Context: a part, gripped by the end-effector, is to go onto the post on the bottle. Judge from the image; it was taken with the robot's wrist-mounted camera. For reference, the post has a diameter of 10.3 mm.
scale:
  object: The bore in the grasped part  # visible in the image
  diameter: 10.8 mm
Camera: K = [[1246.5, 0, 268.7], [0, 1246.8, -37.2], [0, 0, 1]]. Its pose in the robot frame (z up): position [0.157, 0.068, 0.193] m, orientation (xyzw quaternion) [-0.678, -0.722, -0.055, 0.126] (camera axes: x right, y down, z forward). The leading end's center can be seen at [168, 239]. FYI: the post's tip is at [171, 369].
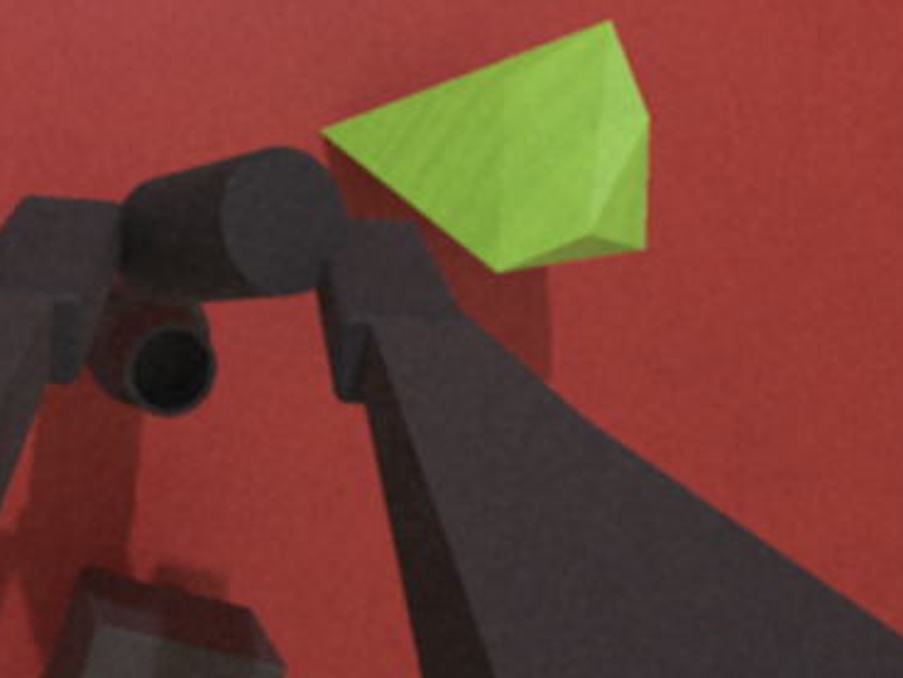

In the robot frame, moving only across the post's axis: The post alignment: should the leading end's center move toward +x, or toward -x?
+x
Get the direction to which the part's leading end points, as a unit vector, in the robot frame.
[0.20, -0.28, -0.94]
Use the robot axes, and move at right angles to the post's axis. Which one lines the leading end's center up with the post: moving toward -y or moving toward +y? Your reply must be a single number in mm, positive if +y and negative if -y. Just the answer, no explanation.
1.6
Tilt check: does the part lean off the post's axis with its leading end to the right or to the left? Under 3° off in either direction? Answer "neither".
Left
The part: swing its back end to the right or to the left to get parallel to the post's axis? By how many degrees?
Left, 17°
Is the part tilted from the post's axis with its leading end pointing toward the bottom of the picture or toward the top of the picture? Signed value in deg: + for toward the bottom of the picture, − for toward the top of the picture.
10
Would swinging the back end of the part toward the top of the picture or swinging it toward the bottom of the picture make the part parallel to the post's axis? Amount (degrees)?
Down, 10°
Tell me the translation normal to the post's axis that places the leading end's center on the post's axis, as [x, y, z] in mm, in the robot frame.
[14.2, 1.6, 0.0]
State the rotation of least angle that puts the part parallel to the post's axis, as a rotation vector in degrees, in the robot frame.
[16, 11, 0]
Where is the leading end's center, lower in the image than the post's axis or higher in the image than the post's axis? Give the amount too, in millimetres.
Higher, 14.2 mm
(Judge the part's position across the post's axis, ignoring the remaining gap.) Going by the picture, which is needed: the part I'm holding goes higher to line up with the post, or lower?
lower
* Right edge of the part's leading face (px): [224, 239]
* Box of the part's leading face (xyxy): [110, 176, 223, 305]
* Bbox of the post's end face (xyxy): [124, 321, 217, 418]
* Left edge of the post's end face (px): [124, 372]
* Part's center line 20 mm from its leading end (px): [265, 223]
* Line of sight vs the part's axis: 27°
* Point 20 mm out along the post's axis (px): [210, 417]
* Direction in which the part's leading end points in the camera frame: [-0.52, 0.26, 0.81]
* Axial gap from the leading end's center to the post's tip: 2.4 mm
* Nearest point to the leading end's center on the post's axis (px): [175, 374]
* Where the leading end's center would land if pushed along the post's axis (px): [164, 237]
